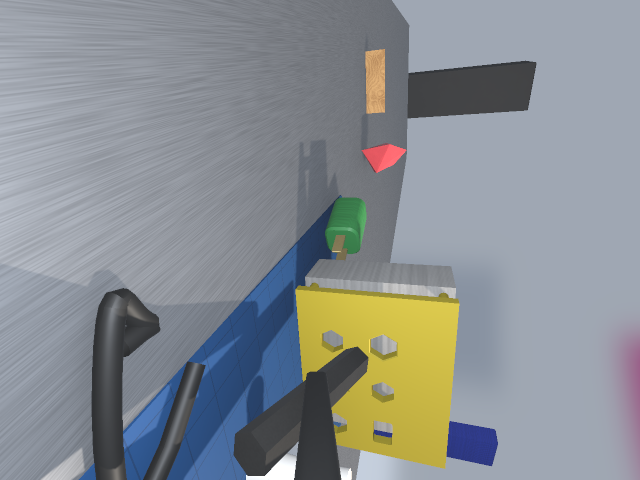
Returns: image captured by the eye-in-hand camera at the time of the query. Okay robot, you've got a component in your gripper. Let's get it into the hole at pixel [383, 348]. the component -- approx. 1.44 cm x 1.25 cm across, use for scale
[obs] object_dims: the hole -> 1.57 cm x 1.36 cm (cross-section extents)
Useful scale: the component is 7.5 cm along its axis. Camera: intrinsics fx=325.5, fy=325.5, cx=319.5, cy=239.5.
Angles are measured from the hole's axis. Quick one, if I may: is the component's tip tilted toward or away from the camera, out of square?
Away
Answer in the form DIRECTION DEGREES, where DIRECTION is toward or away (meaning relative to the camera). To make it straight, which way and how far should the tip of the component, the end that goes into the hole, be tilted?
toward 10.5
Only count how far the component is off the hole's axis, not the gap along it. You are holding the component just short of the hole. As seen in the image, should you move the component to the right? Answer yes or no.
Yes
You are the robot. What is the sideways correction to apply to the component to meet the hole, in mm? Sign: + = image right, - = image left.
+11.6 mm
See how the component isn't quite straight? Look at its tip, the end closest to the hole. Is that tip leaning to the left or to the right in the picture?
Right
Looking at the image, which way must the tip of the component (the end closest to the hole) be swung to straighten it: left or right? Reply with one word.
left
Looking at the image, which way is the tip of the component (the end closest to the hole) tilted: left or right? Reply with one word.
right
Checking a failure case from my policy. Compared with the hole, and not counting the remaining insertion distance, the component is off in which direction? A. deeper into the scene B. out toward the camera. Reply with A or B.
A
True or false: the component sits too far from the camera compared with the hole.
True
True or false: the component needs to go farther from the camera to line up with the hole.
False
